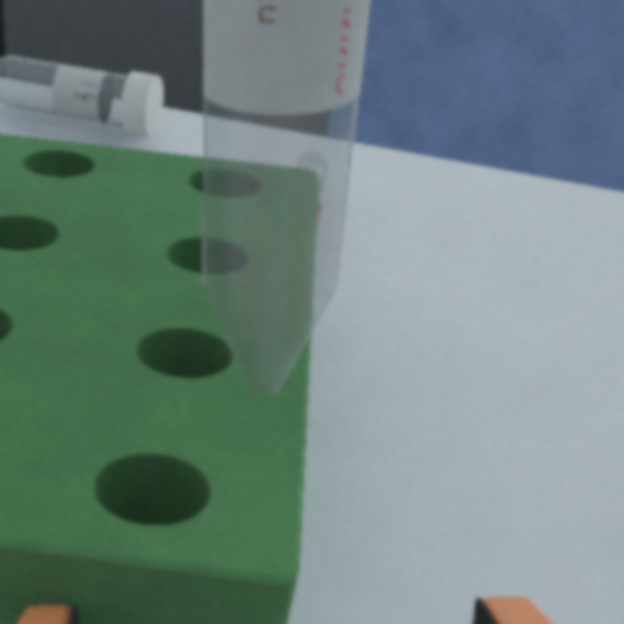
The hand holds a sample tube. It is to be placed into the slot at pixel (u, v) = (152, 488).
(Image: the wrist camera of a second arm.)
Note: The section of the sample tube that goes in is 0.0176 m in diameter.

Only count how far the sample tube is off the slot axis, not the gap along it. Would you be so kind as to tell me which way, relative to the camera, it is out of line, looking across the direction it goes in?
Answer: Toward the camera
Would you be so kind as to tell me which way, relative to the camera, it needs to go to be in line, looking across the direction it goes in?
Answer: Away from the camera
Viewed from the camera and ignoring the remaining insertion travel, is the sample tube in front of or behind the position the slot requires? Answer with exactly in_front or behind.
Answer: in_front
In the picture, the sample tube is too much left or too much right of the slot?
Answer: Too much right
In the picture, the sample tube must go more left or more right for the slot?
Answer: More left
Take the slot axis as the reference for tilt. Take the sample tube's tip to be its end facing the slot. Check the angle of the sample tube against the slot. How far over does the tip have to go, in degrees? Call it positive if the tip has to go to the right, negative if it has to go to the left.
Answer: -5°
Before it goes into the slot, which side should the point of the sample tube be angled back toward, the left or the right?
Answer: It should be angled back toward the left.
